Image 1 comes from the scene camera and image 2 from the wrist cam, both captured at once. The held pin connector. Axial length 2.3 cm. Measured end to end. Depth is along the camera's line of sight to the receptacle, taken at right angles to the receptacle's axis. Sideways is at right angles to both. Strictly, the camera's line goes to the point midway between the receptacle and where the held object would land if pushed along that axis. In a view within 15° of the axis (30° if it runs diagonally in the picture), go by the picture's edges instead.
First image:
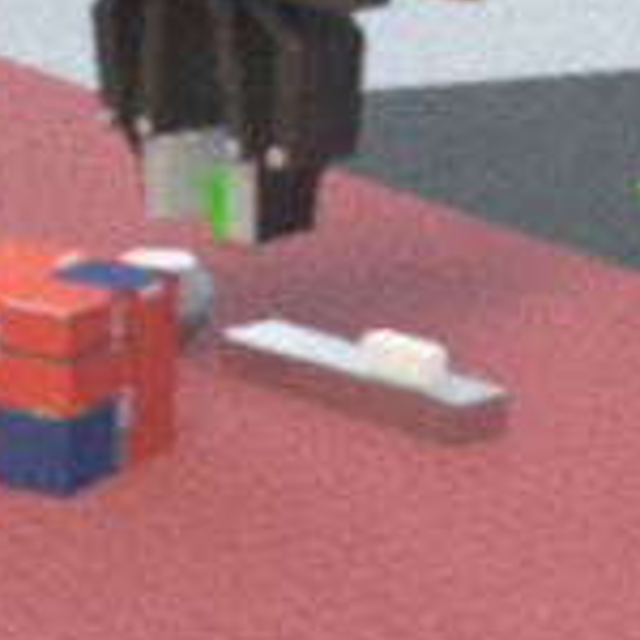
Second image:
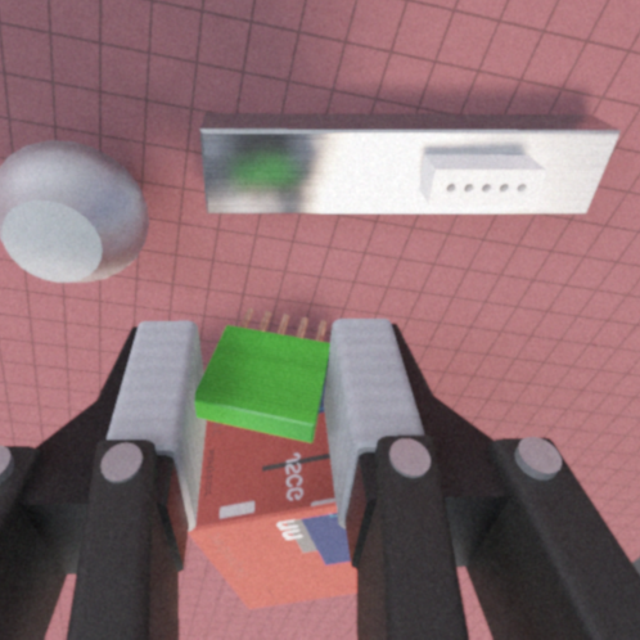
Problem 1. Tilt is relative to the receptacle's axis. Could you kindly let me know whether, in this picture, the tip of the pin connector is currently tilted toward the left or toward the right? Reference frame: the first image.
The tip is tilted toward the right.

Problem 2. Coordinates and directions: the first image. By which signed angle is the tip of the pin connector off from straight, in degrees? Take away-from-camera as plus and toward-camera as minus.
-10°

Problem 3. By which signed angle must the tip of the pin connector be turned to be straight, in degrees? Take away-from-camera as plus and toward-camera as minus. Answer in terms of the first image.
+10°

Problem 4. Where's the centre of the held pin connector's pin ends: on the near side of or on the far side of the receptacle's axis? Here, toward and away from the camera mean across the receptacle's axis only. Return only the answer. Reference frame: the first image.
far side
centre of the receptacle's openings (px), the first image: (404, 343)
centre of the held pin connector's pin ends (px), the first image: (246, 260)
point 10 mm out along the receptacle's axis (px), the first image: (405, 305)
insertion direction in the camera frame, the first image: [-0.05, 0.97, 0.23]
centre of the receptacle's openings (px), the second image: (486, 188)
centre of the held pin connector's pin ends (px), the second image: (286, 317)
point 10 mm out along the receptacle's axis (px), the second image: (508, 212)
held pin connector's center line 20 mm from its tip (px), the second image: (257, 403)
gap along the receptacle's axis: 17 mm
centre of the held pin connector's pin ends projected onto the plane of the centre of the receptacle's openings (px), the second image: (282, 265)
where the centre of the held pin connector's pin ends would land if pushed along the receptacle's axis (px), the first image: (244, 322)

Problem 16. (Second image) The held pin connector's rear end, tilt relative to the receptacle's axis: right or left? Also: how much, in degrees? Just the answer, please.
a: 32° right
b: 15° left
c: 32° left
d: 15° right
b

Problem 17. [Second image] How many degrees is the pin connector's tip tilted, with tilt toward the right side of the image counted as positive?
15°
